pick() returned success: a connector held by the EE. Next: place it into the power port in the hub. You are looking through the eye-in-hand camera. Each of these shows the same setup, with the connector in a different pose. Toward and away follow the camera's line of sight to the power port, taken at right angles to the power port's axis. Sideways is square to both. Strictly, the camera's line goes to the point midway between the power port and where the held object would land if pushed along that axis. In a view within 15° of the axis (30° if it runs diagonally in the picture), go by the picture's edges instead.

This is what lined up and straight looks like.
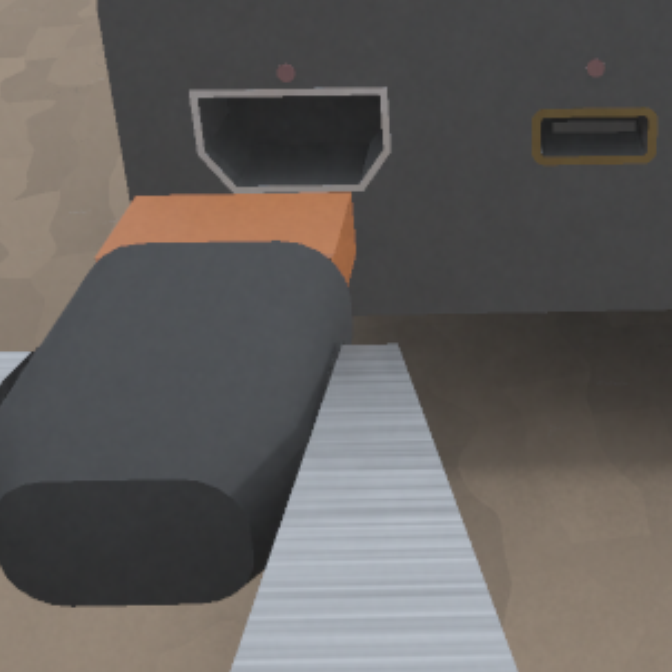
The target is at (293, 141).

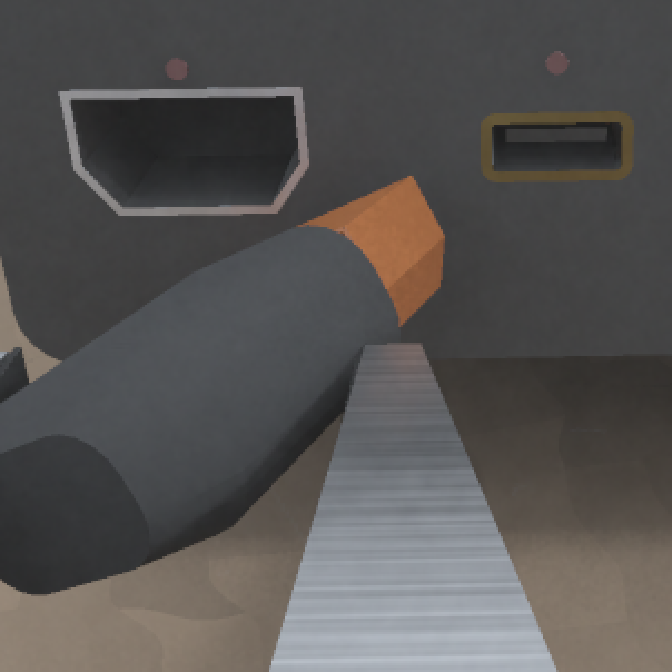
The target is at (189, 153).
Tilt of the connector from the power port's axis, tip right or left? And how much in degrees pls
21° right
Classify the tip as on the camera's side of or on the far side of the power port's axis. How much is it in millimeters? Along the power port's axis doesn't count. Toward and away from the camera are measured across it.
1.8 mm to the far side

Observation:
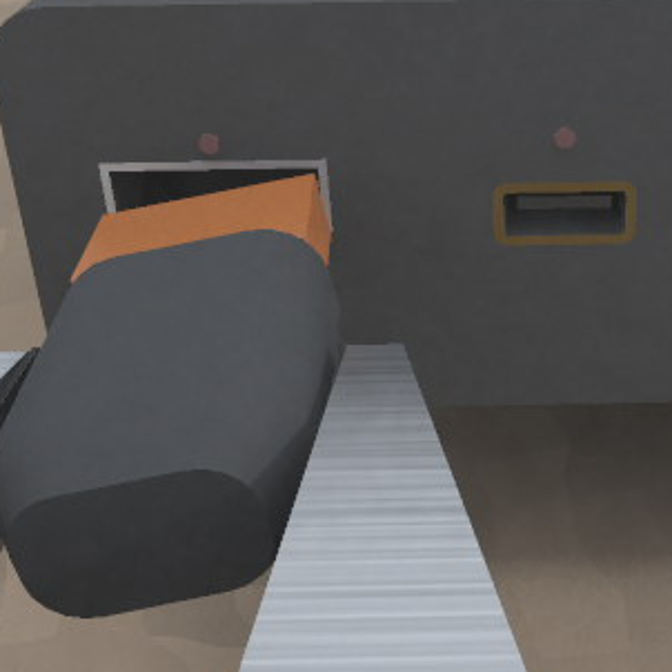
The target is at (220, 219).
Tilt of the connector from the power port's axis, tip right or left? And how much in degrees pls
4° left
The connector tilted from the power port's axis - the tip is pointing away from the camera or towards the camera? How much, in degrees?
2° away
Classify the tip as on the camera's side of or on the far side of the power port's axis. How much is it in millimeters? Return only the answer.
1.8 mm to the camera's side

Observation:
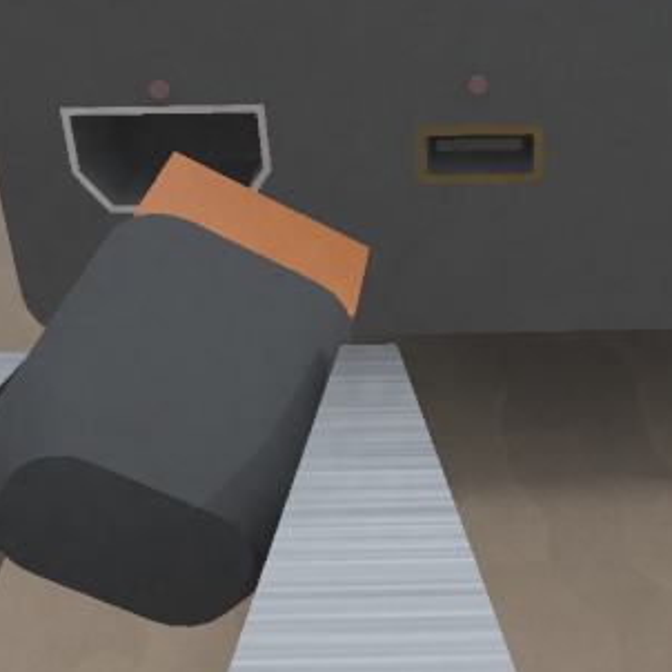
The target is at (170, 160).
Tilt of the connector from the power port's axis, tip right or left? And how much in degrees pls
0°
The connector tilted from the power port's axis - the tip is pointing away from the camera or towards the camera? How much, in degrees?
0°
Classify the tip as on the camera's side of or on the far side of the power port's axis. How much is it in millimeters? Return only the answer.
7.3 mm to the camera's side

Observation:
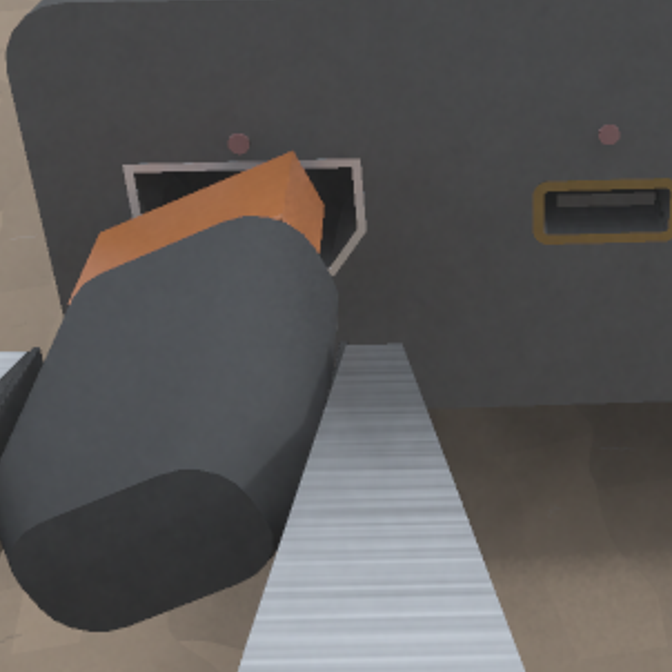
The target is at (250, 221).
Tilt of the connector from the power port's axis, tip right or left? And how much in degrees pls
3° left
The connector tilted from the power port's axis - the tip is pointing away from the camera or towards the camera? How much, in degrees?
2° away
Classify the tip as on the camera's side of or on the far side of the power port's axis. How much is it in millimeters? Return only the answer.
0.9 mm to the far side

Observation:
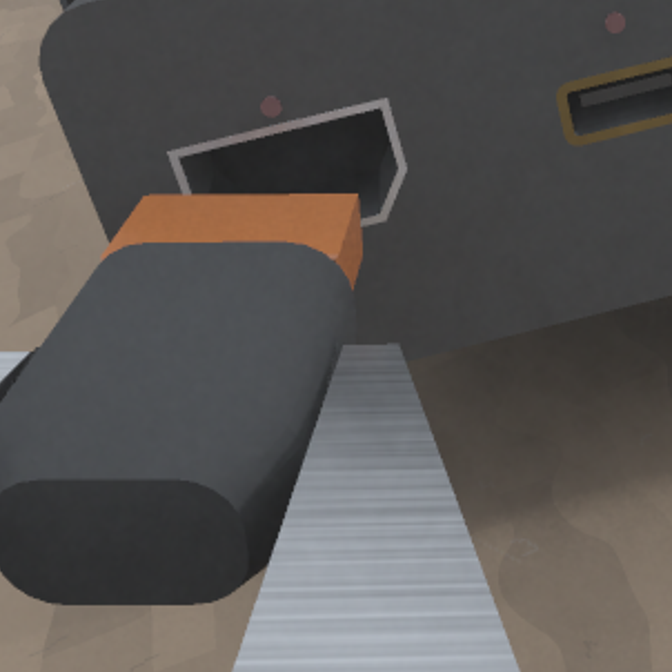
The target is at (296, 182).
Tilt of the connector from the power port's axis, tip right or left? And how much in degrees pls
6° right
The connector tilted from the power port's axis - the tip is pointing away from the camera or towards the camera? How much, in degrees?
3° towards
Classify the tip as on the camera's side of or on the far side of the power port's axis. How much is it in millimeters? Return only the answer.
3.6 mm to the far side

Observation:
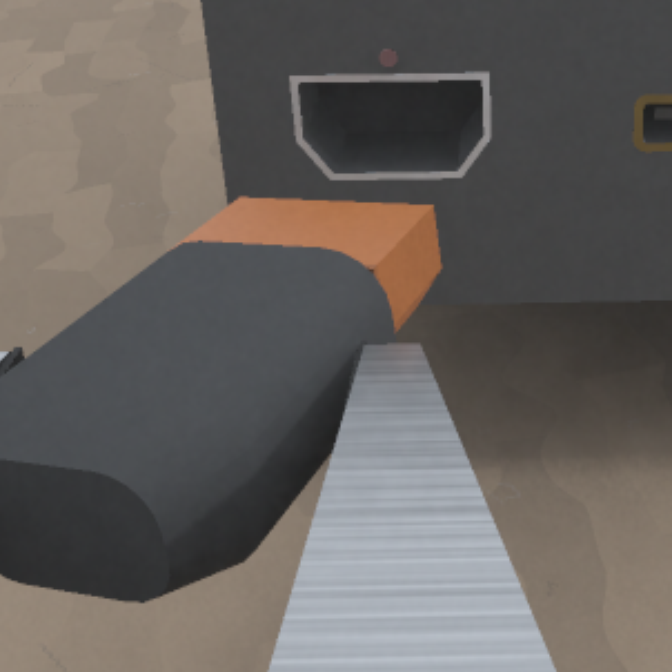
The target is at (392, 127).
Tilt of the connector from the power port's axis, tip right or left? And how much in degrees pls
18° right
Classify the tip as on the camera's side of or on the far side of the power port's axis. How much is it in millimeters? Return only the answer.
3.0 mm to the far side

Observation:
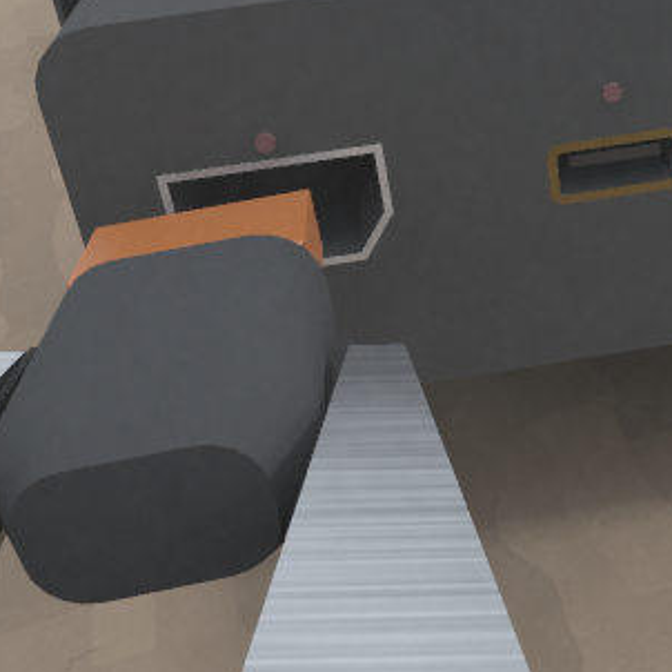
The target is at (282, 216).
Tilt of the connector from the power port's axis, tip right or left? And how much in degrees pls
1° right
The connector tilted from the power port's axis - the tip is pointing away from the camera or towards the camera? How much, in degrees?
6° away
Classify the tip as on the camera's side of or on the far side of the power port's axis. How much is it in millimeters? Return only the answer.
1.7 mm to the far side
